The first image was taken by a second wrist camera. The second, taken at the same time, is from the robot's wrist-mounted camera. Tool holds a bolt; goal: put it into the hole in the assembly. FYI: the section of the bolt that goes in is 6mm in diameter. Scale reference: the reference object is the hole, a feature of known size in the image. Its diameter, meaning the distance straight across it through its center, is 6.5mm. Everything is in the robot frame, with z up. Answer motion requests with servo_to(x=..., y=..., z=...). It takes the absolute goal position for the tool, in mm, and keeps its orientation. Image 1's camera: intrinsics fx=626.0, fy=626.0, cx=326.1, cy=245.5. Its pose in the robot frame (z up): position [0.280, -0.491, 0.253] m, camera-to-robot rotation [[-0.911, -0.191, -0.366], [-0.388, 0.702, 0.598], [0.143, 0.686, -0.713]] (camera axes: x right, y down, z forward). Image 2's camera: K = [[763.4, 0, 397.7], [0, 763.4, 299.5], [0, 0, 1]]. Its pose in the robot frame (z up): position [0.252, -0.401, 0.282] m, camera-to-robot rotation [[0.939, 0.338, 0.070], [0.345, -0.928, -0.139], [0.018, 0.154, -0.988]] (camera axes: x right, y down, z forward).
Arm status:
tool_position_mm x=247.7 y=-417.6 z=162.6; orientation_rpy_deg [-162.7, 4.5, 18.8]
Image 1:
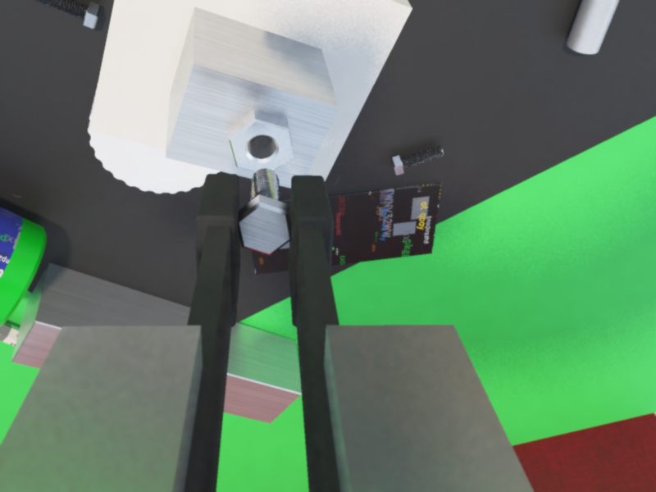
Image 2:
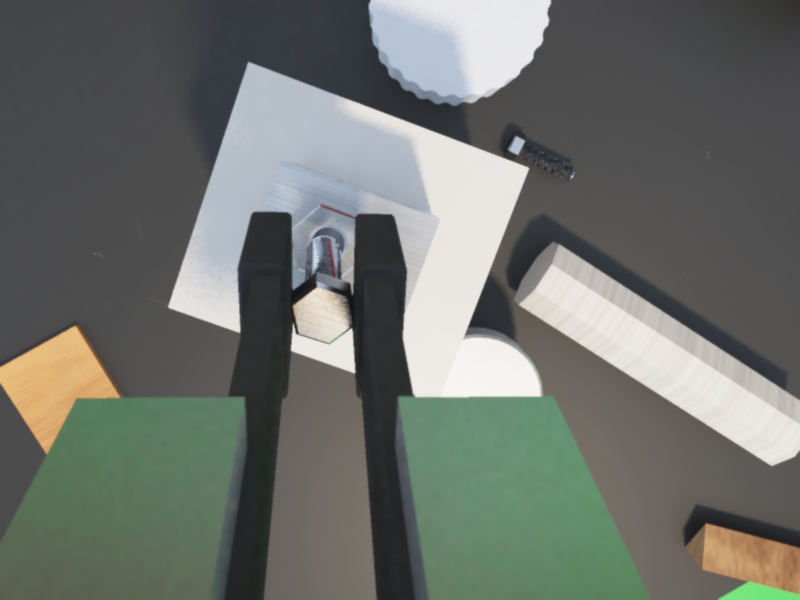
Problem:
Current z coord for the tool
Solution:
162.6

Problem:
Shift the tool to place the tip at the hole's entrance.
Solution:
servo_to(x=247.5, y=-417.6, z=150.7)
